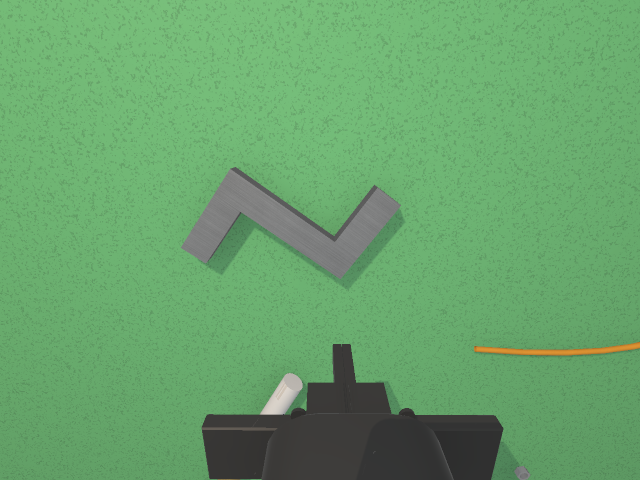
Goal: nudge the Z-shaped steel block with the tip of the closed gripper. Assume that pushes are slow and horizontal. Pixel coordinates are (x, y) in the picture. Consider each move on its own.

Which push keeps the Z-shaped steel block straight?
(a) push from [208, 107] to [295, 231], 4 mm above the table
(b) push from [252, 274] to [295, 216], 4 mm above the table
(b)
